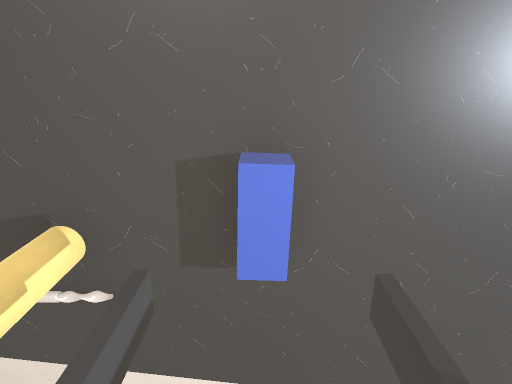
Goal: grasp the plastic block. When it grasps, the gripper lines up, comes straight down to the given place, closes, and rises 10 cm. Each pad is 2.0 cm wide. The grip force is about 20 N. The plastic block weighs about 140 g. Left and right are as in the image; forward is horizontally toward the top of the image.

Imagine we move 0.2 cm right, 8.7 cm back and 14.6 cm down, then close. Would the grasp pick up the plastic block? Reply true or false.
false

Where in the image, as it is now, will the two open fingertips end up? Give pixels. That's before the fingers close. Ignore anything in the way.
[214, 274] and [309, 275]
